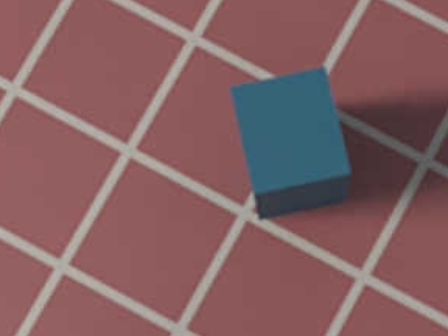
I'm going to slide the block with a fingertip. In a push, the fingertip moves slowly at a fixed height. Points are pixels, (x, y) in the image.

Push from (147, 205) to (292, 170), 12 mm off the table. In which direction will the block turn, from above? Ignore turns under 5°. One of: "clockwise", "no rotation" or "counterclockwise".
counterclockwise
